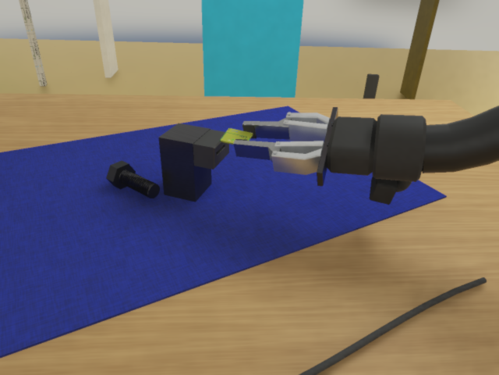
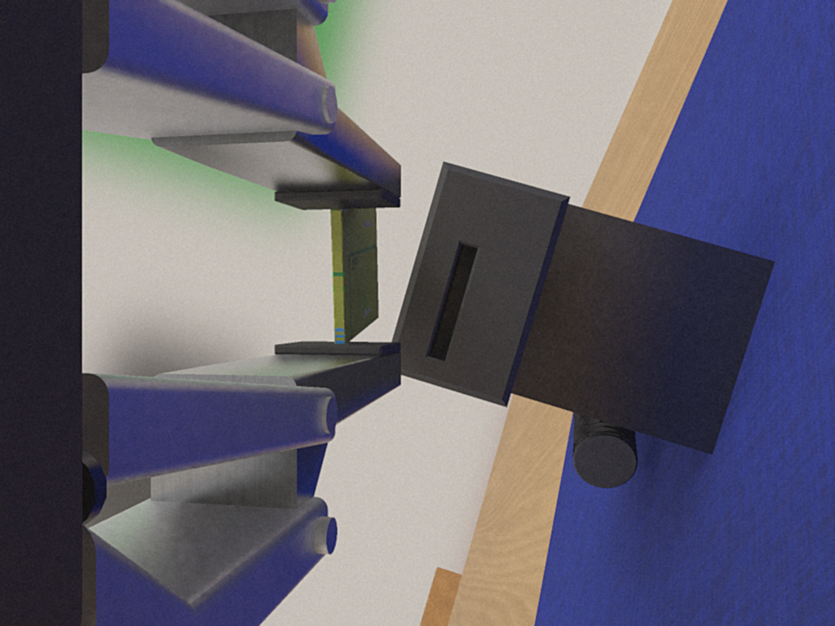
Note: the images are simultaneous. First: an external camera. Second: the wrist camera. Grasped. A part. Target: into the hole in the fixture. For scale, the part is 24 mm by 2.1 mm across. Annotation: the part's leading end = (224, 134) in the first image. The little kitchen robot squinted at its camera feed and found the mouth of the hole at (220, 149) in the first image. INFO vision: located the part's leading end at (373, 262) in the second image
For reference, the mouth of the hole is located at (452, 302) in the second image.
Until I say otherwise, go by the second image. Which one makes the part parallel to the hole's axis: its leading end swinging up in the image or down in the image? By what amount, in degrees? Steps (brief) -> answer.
Leading end at (373, 262)
30 mm back along its center line: (340, 276)
If it were straight, that would be at (344, 262)
The difference has a component of 14.6 px down in the image
At about 5.6 px/mm, that's 14.6 / 5.6 = 2.6 mm
Its rear end leans asin(2.6 / 30) = 5° that way, so its leading end points up in the image
=> down, 5°
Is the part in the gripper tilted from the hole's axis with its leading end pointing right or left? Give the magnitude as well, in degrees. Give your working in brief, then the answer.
Leading end at (373, 262)
30 mm back along its center line: (340, 276)
If it were straight, that would be at (344, 262)
The difference has a component of 4.3 px left
At about 5.5 px/mm, that's 4.3 / 5.5 = 0.8 mm
Its rear end leans asin(0.8 / 30) = 2° that way, so its leading end points right
=> right, 2°
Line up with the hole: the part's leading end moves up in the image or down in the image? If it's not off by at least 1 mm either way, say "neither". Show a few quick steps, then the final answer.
Leading end at (373, 262), hole at (452, 302)
Gap along the axis ≈ 3.3 mm
Pushed straight in, it lands at (375, 262)
Its miss has a component of 40.3 px up in the image
Scale that way ≈ 4.58 px/mm
Offset = 40.3 / 4.58 = 8.8 mm
=> down
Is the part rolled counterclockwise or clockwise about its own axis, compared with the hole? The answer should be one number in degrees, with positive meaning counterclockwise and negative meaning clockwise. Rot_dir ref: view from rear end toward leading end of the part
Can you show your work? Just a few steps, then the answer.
Across its leading end, its midline runs from (371, 206) to (374, 317)
Matched to the hole, that would run from (387, 208) to (358, 315)
So it's rolled about 16° counterclockwise
=> 16
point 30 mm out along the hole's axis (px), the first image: (244, 154)
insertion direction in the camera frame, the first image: [-0.95, -0.19, 0.26]
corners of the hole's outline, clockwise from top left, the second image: (461, 243), (477, 248), (444, 361), (428, 356)
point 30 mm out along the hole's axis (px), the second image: (440, 310)
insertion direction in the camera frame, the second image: [0.12, -0.05, 0.99]
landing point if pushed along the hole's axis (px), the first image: (221, 134)
